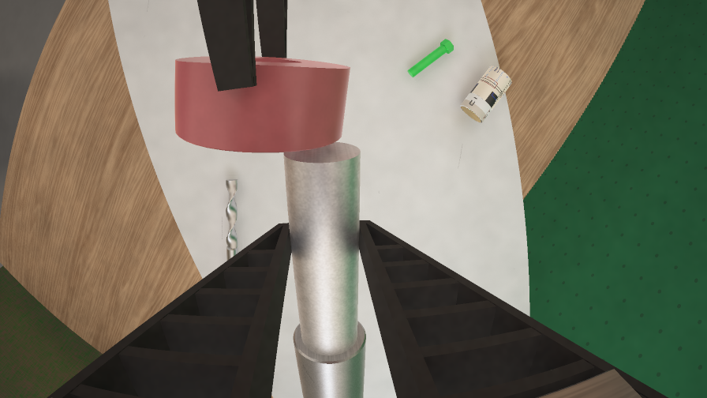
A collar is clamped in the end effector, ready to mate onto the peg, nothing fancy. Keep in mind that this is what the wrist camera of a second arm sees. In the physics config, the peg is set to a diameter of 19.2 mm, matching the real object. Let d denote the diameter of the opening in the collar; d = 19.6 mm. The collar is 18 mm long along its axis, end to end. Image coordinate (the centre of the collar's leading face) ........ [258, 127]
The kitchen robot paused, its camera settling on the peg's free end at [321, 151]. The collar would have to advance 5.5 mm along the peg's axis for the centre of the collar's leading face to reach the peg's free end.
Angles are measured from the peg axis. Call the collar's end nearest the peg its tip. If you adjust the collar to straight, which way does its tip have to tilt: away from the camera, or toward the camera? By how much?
Toward the camera, 2 degrees

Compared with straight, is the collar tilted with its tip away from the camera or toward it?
It's tilted with its tip away from the camera.

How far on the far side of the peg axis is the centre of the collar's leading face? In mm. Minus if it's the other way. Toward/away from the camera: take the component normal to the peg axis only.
+7.4

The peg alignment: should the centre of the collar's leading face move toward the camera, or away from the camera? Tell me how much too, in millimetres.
toward, 7.4 mm

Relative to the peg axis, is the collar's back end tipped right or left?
right

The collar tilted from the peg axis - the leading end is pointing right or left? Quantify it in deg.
left, 7°
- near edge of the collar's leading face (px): [250, 153]
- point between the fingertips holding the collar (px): [261, 81]
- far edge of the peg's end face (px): [318, 141]
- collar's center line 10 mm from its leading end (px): [260, 89]
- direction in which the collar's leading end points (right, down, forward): [-0.13, 0.90, 0.42]
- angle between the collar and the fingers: 10°
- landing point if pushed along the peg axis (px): [260, 147]
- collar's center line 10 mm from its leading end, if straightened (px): [256, 89]
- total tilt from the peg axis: 7°
